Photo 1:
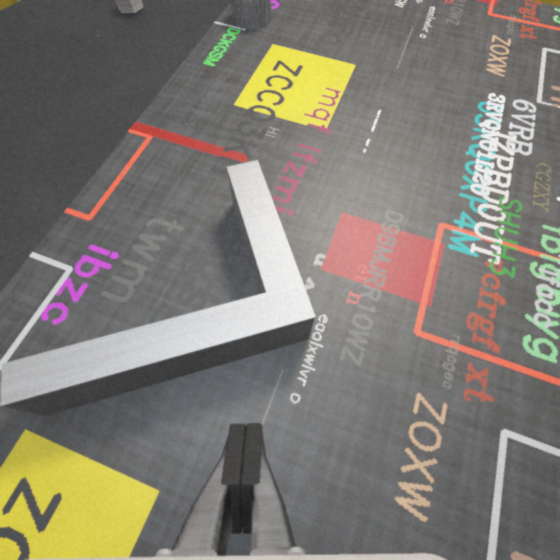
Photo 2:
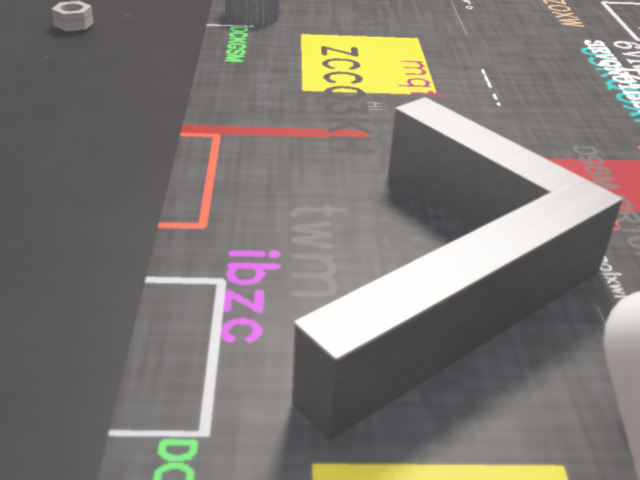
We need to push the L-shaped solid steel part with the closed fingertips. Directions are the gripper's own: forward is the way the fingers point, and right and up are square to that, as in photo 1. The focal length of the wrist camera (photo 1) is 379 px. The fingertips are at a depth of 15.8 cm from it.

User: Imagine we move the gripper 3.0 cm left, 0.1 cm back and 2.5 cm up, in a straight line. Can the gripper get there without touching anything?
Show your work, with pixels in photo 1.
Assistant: Path of the gripper's tip: (246, 445) to (167, 398)
Height above the table: 1.5 cm to 3.4 cm
Nothing is in the way.
Answer: Yes

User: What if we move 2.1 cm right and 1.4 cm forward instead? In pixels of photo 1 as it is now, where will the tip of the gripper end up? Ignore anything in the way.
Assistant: (296, 422)

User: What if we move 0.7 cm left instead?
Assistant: (230, 446)
